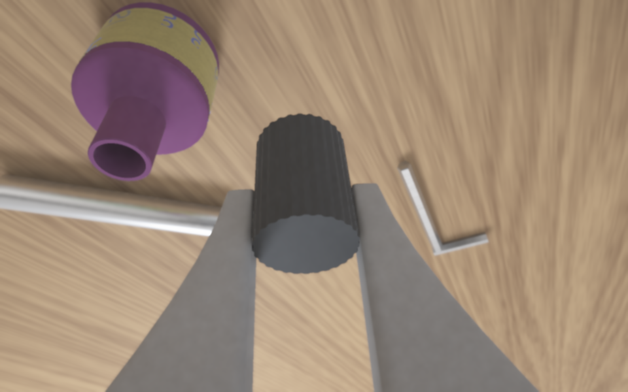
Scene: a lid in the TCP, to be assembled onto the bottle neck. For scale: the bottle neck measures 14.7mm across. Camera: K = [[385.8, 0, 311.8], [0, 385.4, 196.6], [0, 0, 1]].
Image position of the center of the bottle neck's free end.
(120, 161)

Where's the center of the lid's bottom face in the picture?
(300, 148)

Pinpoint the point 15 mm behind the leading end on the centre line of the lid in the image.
(303, 197)

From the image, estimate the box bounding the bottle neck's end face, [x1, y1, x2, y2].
[87, 138, 151, 181]

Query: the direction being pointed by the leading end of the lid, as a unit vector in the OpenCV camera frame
[-0.06, -0.76, 0.64]

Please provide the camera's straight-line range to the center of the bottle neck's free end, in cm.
10.6 cm

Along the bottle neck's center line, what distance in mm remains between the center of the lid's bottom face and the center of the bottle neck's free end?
2.4 mm

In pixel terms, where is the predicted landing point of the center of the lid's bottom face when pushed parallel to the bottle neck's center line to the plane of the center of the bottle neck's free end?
(300, 141)

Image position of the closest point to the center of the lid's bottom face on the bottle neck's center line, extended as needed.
(117, 168)

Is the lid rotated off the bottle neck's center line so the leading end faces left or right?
left

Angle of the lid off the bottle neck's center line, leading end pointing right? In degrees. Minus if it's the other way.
-2

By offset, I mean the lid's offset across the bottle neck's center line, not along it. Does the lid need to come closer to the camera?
No.

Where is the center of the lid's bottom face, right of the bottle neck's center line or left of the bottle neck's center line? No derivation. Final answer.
right

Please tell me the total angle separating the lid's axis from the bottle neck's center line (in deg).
2
